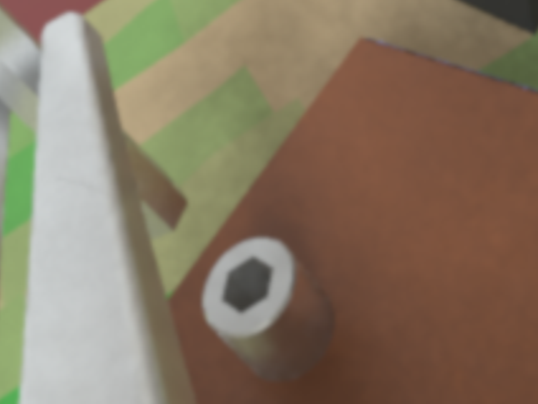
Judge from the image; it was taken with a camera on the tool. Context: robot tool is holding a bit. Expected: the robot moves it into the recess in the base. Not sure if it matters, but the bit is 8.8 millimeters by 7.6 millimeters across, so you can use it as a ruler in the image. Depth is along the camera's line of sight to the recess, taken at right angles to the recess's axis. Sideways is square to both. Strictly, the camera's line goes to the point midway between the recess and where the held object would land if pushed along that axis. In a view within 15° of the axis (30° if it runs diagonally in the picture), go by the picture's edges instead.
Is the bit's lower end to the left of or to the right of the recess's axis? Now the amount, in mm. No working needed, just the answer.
2.1 mm left
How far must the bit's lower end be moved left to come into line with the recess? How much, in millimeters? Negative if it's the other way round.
-2.1
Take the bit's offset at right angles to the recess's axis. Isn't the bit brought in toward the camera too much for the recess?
Yes
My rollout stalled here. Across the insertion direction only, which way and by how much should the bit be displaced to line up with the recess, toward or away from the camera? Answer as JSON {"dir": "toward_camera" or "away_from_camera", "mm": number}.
{"dir": "away_from_camera", "mm": 1.2}
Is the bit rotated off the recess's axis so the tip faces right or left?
Right
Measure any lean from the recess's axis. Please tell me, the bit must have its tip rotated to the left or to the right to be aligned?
To the left.
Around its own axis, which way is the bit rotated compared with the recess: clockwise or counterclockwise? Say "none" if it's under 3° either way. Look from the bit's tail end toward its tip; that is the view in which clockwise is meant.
Clockwise
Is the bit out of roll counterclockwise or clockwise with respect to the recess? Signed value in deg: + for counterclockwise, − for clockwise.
-18
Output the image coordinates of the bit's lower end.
(164, 214)
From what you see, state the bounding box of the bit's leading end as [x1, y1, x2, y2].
[142, 190, 186, 238]
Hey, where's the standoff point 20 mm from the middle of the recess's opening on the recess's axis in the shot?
(171, 198)
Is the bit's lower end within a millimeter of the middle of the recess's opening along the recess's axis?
No
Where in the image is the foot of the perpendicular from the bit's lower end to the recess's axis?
(171, 198)
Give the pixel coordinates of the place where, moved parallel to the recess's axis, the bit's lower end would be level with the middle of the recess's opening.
(241, 300)
